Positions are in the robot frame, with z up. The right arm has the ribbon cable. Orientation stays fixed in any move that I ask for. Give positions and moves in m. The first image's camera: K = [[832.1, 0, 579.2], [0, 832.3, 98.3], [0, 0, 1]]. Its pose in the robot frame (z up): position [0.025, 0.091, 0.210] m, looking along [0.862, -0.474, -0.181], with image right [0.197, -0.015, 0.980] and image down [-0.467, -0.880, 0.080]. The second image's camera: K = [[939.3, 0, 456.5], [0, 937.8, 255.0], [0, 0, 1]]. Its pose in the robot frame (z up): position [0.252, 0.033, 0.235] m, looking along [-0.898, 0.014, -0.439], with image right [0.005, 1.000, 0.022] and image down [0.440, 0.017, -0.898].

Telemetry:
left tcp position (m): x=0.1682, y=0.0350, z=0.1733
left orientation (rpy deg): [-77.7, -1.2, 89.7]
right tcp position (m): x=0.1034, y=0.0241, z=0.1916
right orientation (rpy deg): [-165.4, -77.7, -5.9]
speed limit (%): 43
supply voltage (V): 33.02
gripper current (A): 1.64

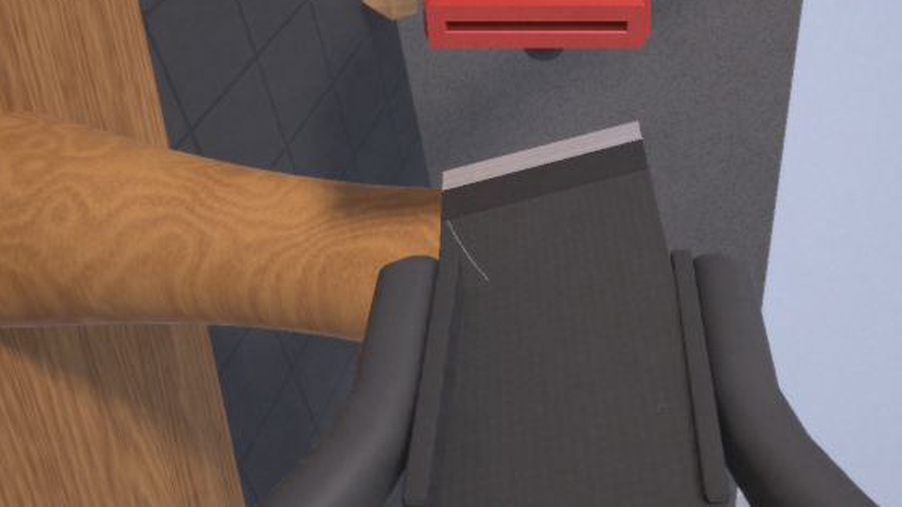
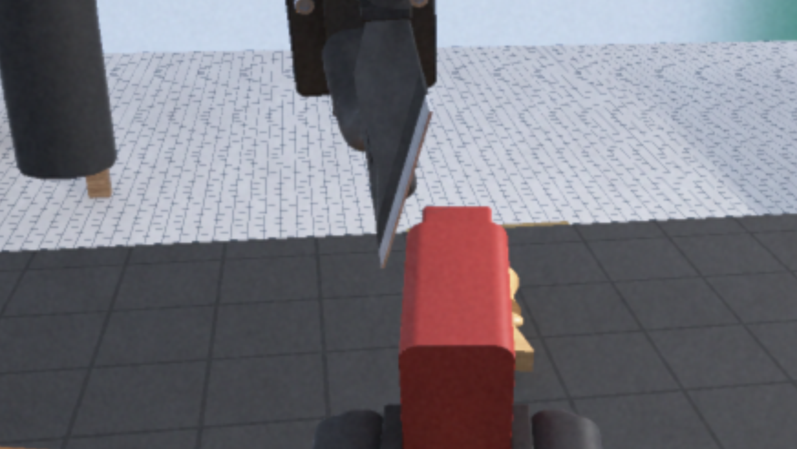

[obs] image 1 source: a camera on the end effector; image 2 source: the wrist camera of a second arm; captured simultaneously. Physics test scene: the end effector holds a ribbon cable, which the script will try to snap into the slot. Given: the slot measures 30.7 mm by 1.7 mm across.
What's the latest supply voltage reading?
33.02 V
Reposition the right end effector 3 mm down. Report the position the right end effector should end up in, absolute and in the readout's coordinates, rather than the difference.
x=0.1034, y=0.0241, z=0.1886
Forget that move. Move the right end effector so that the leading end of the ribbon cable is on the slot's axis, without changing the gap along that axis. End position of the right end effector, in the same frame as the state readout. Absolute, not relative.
x=0.1032, y=0.0316, z=0.1905
